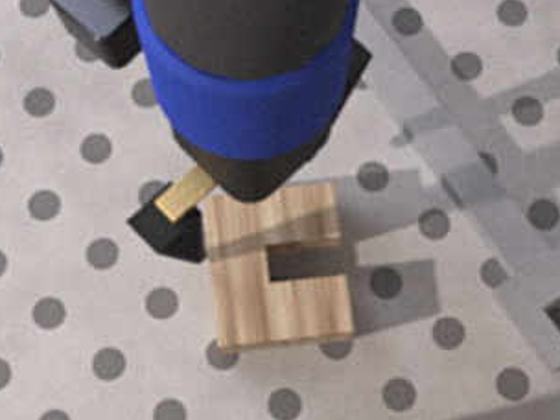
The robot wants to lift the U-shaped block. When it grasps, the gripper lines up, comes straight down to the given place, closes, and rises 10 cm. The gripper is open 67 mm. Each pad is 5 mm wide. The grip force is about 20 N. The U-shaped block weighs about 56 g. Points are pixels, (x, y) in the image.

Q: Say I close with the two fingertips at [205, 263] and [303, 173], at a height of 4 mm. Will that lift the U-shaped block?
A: No.
